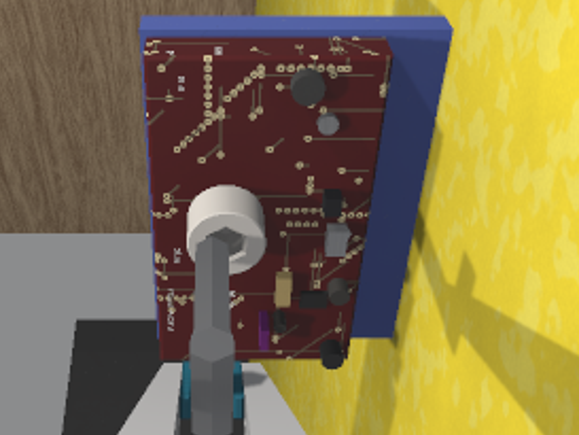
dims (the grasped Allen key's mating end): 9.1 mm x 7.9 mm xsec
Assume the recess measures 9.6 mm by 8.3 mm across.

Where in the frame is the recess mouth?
(226, 245)
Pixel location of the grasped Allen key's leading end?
(212, 249)
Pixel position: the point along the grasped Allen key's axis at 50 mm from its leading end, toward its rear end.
(212, 408)
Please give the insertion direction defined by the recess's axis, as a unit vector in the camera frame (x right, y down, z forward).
[0.00, -0.61, 0.79]
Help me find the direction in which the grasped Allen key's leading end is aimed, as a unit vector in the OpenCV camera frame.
[0.00, -0.61, 0.79]
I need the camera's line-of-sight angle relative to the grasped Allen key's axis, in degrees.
38°
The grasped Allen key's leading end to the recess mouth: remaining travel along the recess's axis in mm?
1.6 mm
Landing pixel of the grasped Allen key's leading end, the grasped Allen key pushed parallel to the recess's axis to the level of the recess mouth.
(212, 245)
